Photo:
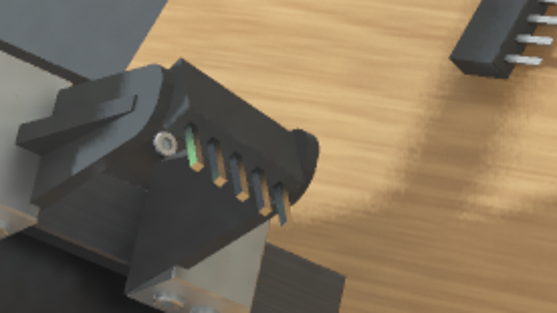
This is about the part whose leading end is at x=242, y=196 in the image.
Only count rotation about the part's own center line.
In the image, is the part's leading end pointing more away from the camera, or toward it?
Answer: toward
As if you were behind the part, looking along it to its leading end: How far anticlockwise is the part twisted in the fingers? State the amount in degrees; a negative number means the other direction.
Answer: 10
